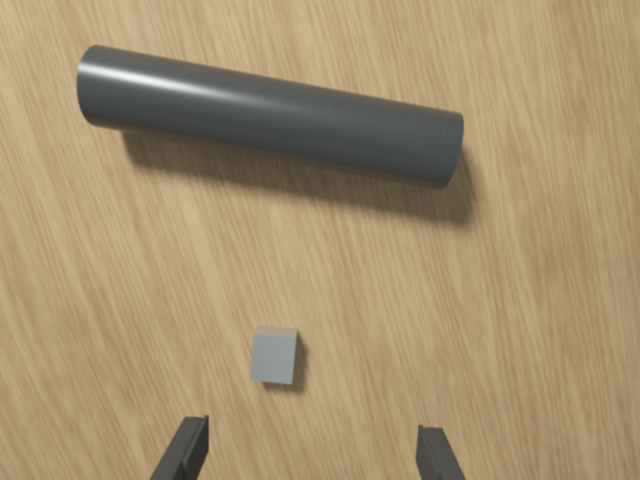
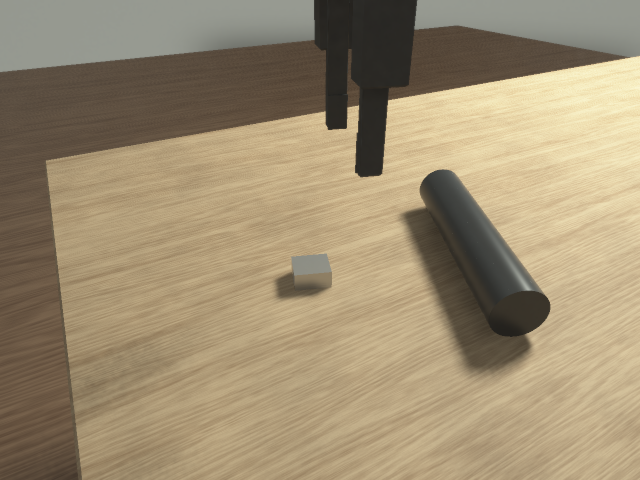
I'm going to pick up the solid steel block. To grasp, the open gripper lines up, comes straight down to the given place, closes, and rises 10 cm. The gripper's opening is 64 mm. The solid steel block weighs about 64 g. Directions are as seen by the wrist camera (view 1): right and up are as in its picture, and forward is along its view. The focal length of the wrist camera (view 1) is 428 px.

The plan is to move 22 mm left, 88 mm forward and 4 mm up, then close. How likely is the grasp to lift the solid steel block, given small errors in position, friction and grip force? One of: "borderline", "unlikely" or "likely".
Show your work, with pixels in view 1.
Open fingertips: (211, 348) and (335, 353)
Their height above the table: 21 mm
Way in: clear.
Between the pads: nothing. They close 7 mm short of it.
Answer: unlikely
